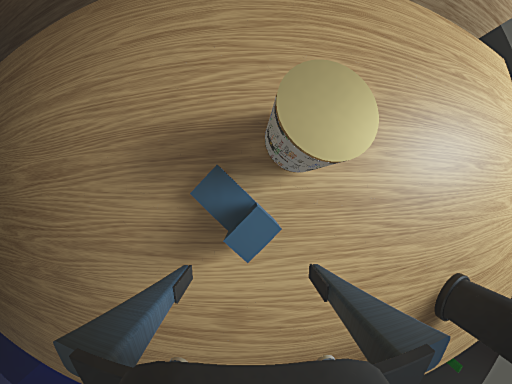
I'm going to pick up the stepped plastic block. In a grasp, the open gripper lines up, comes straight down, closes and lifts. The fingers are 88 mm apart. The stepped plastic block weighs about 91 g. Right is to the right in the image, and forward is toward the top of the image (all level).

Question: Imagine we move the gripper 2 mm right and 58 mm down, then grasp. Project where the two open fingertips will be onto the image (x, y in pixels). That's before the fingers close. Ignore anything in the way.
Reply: (208, 250) and (295, 249)

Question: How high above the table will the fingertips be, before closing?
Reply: 29 mm

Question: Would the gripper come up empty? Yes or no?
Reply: Yes

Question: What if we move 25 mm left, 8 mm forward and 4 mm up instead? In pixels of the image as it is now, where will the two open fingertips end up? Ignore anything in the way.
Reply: (159, 261) and (277, 263)

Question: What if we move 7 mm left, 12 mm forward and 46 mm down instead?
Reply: (197, 242) and (290, 241)

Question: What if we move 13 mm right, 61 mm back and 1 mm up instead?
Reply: (214, 336) and (318, 332)

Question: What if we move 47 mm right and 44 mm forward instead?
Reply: (255, 214) and (367, 211)

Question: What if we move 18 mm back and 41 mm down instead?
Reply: (204, 273) and (296, 273)

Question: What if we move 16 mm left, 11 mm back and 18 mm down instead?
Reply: (180, 274) and (283, 275)

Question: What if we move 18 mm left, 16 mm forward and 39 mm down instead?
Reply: (183, 239) and (279, 239)

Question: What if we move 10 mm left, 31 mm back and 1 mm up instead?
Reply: (183, 305) and (293, 306)
